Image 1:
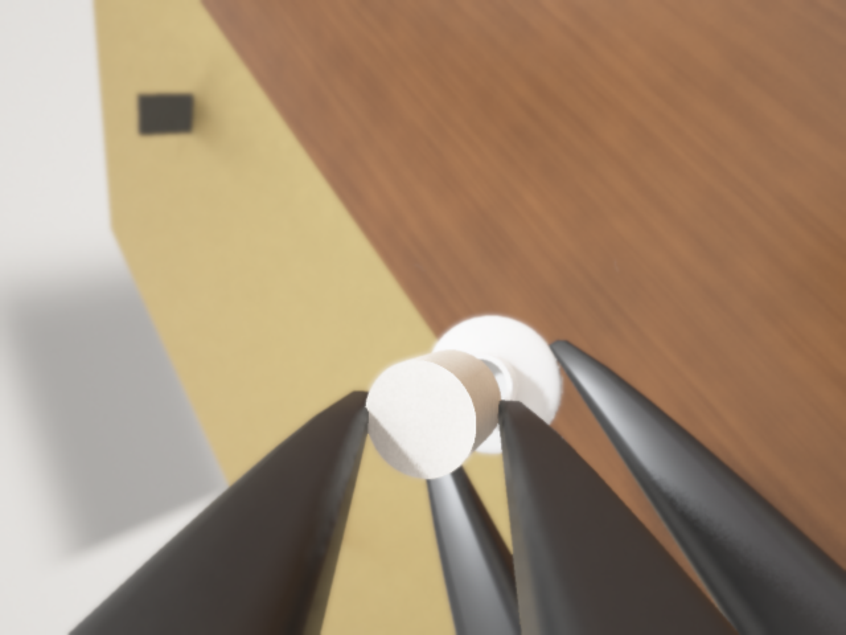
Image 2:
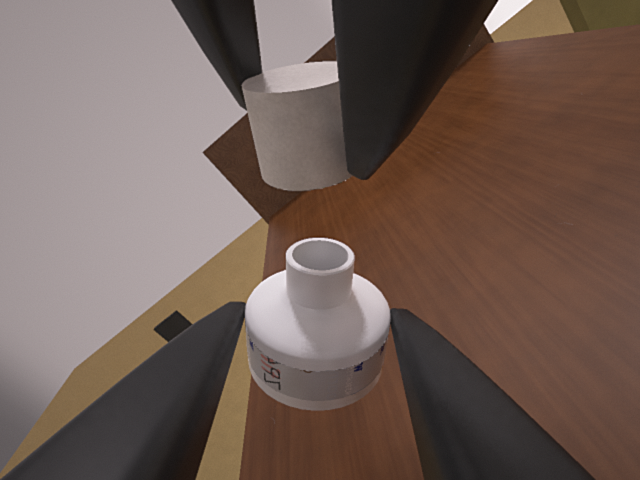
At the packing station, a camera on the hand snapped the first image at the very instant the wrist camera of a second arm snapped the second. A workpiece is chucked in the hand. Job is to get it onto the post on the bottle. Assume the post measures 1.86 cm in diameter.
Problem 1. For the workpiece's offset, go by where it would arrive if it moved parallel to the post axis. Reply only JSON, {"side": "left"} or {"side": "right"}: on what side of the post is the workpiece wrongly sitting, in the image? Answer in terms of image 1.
{"side": "left"}

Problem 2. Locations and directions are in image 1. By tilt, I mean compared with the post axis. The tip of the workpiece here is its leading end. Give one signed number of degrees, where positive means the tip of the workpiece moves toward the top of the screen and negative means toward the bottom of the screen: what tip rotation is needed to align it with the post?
-8

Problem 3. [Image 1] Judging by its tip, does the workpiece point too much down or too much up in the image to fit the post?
up

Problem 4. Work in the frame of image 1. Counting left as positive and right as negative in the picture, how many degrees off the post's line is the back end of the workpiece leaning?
6°

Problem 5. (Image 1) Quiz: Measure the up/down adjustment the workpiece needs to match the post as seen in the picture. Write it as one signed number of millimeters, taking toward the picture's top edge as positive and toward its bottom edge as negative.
+3 mm

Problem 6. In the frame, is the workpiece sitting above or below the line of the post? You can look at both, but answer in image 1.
Below

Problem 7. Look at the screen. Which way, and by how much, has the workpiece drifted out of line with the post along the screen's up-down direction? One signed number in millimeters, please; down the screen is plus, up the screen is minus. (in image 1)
+3 mm
